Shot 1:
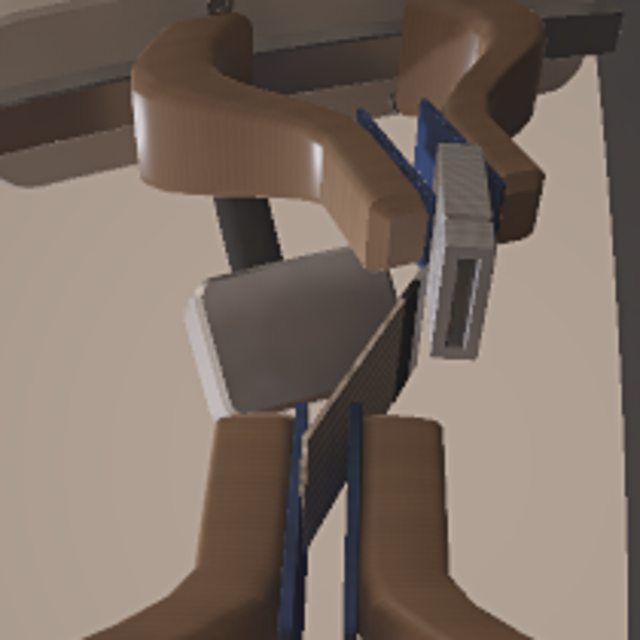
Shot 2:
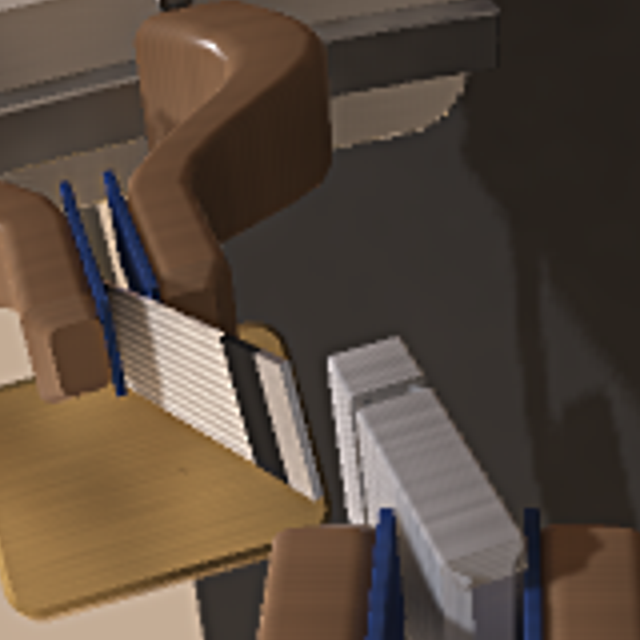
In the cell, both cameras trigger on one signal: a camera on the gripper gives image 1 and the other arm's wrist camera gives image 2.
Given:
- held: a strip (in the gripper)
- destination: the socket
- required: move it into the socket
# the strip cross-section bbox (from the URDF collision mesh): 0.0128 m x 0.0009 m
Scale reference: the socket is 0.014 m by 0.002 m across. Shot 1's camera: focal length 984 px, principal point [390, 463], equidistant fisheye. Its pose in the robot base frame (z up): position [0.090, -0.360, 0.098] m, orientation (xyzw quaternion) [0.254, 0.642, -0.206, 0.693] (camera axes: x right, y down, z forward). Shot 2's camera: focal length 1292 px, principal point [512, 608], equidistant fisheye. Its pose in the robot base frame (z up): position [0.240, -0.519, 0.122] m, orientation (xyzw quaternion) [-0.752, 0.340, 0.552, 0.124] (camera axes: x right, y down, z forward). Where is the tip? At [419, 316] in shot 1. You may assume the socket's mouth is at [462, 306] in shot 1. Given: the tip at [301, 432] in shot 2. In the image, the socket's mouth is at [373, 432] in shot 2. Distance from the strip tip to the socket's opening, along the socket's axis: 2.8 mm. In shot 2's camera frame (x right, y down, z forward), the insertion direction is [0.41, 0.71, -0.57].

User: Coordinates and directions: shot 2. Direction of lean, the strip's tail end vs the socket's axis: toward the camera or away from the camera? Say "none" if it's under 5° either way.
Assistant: Away

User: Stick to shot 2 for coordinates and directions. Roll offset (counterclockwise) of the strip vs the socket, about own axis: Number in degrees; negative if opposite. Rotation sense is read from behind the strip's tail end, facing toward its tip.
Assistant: 1

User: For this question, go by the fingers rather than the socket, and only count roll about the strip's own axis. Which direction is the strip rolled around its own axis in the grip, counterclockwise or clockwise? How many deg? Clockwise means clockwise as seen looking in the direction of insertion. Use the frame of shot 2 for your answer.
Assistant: Clockwise, 4°

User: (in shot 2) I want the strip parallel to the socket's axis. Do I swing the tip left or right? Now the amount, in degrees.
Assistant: Left, 21°
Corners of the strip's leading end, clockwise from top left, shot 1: [422, 266], [429, 267], [416, 365], [409, 363]
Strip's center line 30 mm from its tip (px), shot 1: [337, 445]
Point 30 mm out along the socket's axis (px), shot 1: [477, 505]
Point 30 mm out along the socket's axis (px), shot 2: [268, 241]
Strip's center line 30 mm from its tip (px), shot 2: [144, 348]
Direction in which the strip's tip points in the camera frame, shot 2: [0.65, 0.38, -0.66]
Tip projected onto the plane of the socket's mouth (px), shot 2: [312, 454]
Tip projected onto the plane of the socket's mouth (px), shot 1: [418, 301]
